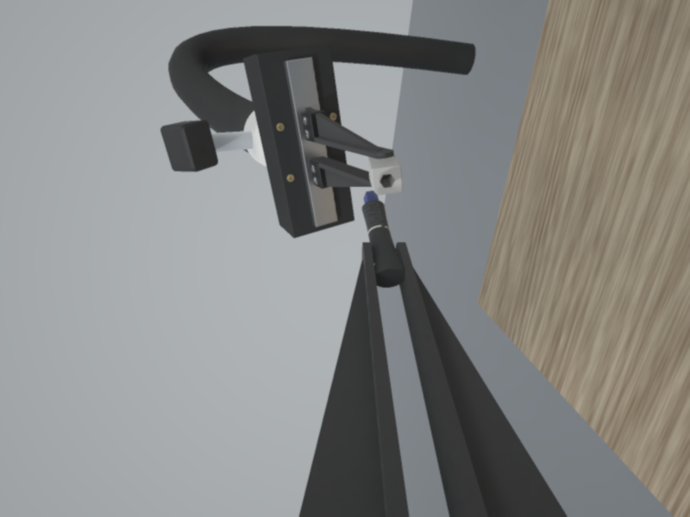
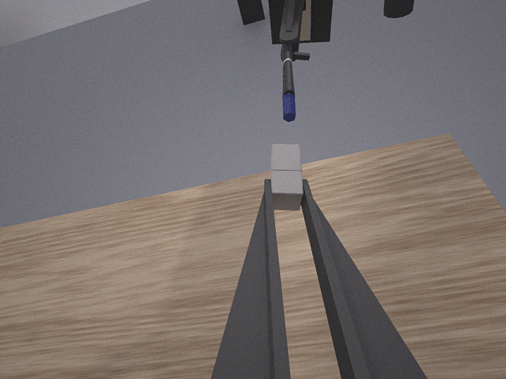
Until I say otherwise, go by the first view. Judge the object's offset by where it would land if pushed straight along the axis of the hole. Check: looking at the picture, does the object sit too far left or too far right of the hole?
Too far left
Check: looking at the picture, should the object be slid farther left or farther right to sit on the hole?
Farther right
